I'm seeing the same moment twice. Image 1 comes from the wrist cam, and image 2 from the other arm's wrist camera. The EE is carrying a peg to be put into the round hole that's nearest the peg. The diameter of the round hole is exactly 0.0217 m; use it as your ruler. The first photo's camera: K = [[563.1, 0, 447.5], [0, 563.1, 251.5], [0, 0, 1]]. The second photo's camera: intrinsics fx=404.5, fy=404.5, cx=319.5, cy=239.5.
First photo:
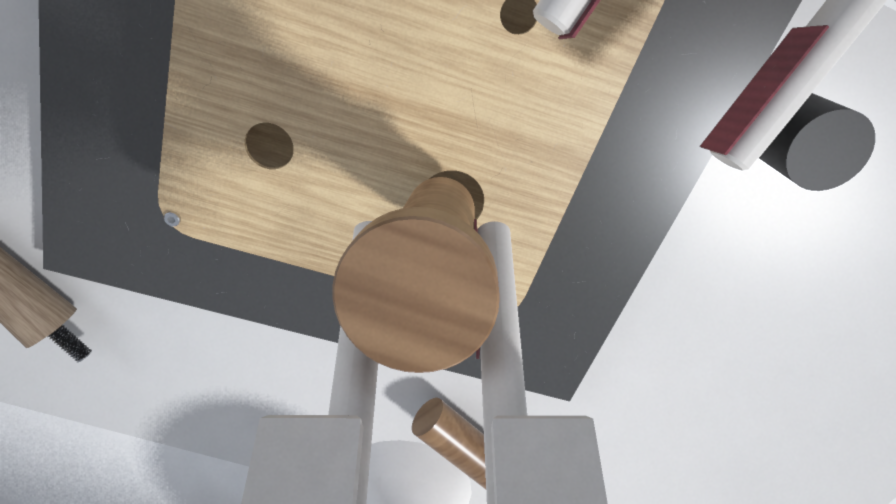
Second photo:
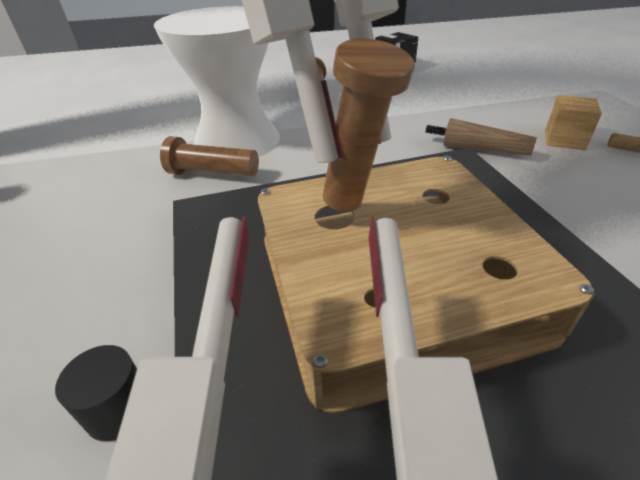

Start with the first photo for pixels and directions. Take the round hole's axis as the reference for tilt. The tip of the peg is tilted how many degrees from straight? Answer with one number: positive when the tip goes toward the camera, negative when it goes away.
-12°
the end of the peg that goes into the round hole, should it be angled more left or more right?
left
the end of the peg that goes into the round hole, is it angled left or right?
right
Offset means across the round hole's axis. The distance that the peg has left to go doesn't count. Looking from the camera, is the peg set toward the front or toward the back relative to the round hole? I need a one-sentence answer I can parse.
It is set toward the front.
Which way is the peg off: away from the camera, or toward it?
toward
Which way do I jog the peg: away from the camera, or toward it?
away
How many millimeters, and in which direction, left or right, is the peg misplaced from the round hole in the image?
3.4 mm, left
